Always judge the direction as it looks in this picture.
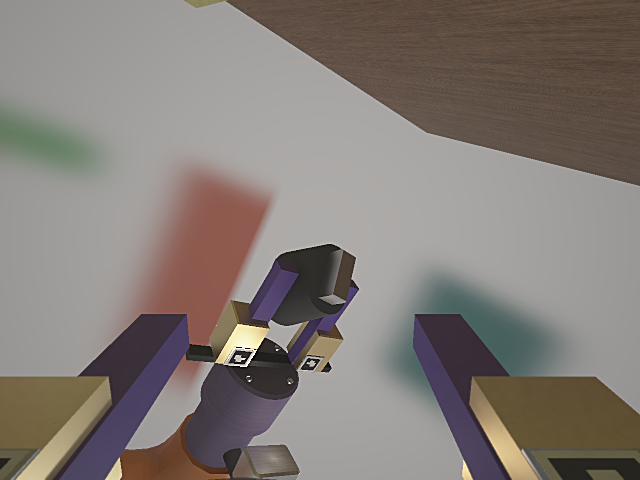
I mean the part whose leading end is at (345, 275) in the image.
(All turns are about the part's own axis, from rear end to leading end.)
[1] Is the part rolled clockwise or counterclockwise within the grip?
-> Clockwise
